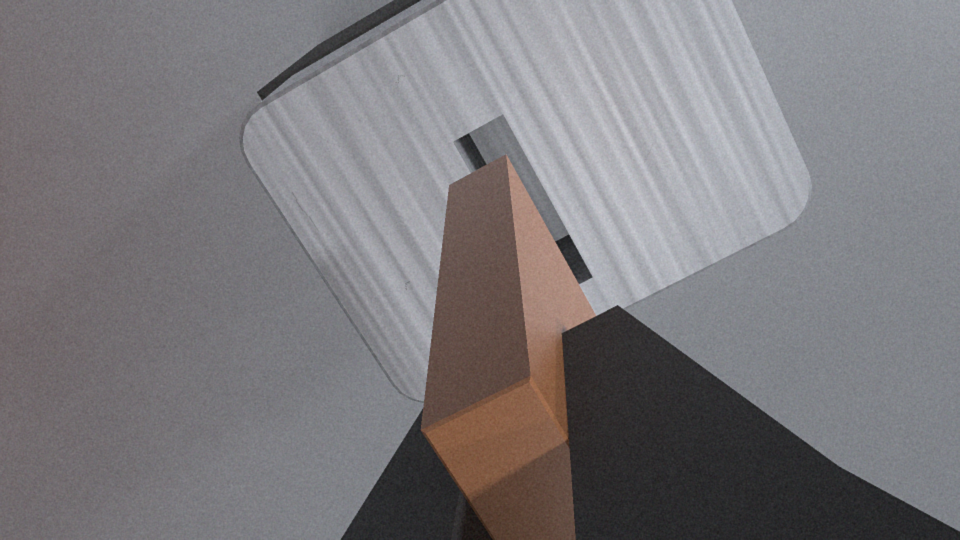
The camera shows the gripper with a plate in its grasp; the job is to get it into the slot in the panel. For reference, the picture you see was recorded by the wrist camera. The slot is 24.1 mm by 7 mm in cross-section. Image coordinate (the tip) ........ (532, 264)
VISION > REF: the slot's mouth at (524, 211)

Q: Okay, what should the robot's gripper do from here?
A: It's lined up and straight, so push it straight in.

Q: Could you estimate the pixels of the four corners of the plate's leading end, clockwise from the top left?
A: (449, 184), (506, 153), (610, 340), (556, 367)

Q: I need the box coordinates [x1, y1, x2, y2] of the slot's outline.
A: [452, 114, 592, 301]

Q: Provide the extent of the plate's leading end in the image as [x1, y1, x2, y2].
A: [449, 153, 610, 367]

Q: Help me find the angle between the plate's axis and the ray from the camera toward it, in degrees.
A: 20.3 deg

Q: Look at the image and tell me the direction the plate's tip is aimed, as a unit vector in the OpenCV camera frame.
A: [0.00, -0.35, 0.94]

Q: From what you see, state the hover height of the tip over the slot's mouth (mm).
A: 19.6 mm

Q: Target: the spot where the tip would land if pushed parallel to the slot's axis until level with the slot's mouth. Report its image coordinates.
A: (523, 211)
